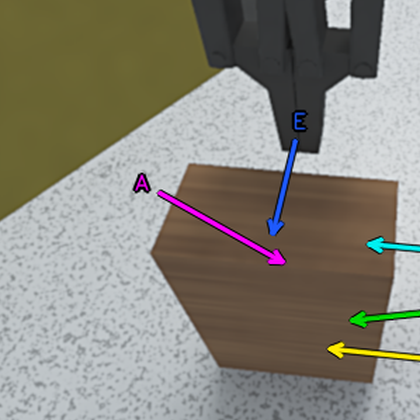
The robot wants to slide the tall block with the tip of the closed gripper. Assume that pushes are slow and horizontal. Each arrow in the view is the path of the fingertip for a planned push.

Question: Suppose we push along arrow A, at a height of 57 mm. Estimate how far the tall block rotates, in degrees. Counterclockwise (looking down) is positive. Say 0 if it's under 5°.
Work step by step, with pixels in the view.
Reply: The push goes from (159, 193) to (282, 262).
In the view, it goes mostly right.
The center of mass is at (294, 289). Projected to the push's height, it's at (291, 271).
The push's line passes through the center of mass.
Pushing right, through the center of mass, slides it with almost no turn.
Answer: 0
